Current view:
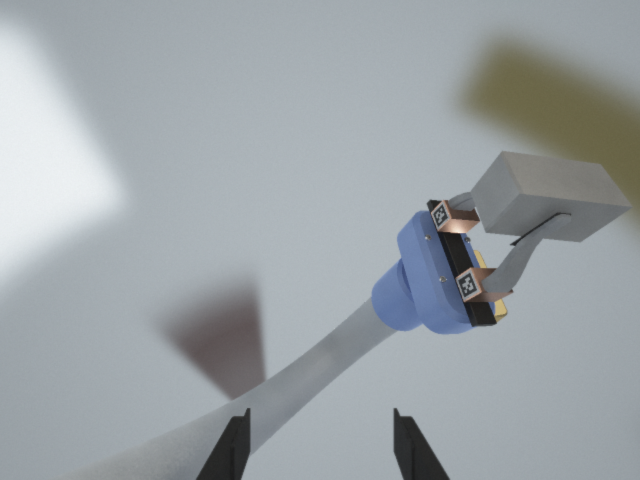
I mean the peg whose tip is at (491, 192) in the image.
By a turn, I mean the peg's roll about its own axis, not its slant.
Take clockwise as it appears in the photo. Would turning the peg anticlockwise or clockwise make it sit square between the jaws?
clockwise

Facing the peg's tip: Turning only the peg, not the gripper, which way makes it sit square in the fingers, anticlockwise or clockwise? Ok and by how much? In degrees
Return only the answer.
2.7° clockwise

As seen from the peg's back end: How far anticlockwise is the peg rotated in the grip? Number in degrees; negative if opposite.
-2.7
